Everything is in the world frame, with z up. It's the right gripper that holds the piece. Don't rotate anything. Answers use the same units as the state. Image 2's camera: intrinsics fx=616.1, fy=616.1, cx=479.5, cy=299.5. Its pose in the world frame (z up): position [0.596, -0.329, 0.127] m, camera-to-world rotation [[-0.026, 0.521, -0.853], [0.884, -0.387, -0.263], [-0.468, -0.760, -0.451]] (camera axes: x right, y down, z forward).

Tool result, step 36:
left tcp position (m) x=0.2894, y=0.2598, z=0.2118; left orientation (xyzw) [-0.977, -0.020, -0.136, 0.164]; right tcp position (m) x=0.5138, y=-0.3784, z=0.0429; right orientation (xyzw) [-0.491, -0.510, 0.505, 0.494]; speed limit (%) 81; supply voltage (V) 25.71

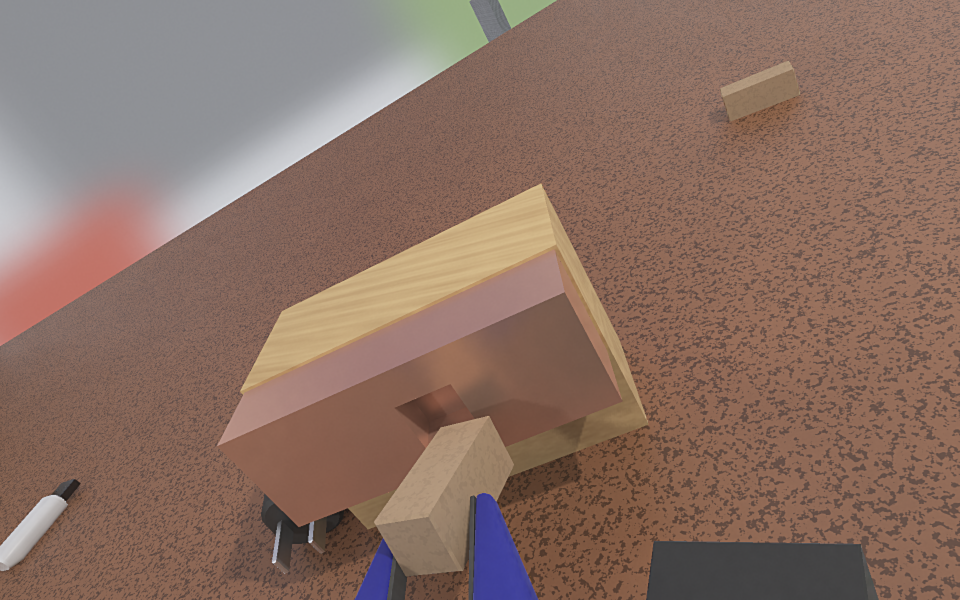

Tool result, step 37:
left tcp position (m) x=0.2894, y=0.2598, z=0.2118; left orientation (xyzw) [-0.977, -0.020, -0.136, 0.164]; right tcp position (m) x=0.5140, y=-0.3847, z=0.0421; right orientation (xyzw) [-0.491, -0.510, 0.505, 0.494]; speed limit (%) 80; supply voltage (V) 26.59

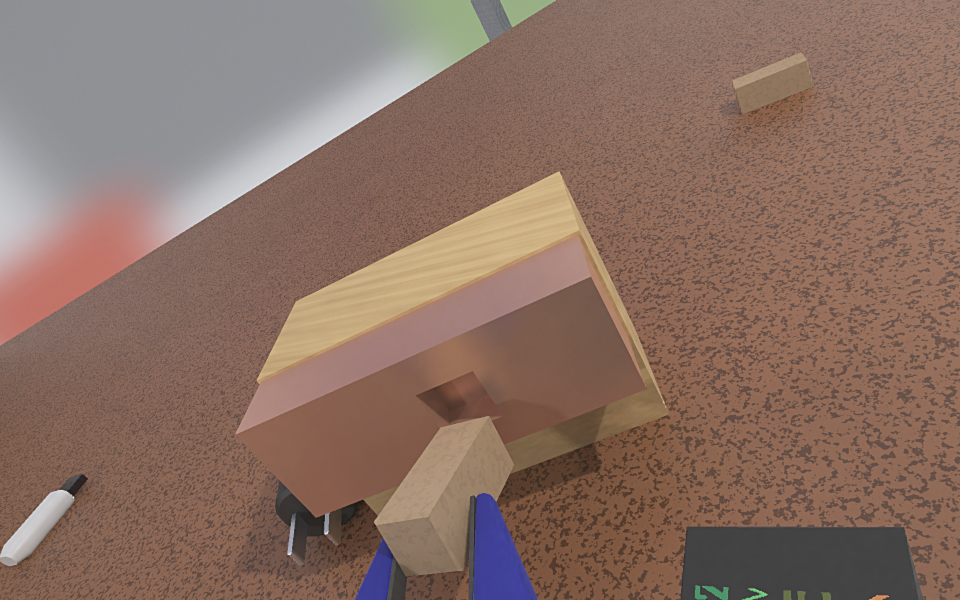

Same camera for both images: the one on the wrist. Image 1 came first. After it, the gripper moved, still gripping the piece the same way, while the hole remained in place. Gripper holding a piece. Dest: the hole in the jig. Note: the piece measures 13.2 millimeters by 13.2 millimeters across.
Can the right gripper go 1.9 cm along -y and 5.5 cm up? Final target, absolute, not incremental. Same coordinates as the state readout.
x=0.5140, y=-0.4037, z=0.0971
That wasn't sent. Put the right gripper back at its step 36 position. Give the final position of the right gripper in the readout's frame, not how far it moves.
x=0.5138, y=-0.3784, z=0.0429
